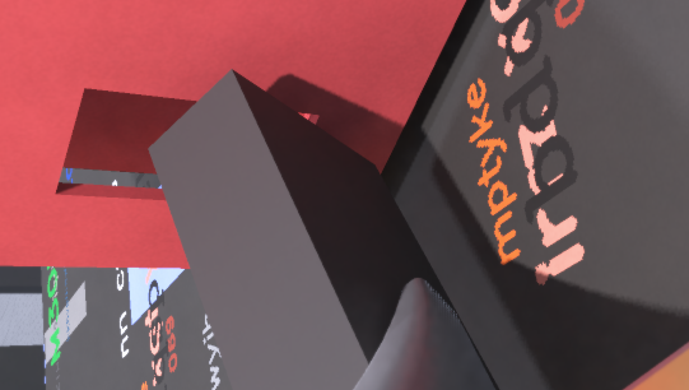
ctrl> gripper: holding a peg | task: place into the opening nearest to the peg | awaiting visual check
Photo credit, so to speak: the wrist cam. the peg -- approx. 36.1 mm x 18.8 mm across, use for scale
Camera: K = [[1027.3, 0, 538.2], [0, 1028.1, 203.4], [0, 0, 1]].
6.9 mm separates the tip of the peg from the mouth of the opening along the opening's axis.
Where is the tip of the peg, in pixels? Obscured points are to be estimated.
(267, 152)
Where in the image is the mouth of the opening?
(192, 153)
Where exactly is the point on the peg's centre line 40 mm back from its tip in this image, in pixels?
(346, 323)
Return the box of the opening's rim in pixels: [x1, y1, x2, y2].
[55, 88, 319, 206]
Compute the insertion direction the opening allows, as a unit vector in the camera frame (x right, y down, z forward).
[-0.42, -0.68, 0.60]
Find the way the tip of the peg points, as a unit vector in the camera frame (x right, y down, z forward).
[-0.45, -0.66, 0.60]
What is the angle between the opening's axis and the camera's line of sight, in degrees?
43 degrees
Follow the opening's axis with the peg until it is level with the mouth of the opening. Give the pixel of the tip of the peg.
(257, 126)
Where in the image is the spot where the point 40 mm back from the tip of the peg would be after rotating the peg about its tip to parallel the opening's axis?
(337, 329)
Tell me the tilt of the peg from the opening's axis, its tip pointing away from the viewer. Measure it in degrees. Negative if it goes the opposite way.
+1
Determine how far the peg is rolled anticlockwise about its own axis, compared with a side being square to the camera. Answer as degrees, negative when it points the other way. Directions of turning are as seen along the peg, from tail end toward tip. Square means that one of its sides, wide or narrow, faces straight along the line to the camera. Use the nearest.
+27
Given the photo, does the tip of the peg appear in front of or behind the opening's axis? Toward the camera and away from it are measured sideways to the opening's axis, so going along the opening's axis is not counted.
In front
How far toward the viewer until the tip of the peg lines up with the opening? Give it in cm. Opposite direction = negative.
-0.13
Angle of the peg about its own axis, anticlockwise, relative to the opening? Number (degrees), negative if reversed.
-28
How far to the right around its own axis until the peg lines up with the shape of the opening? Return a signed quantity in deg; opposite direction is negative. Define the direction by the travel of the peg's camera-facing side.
-28
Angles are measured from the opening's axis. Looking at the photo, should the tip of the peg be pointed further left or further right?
It should be pointed further right.
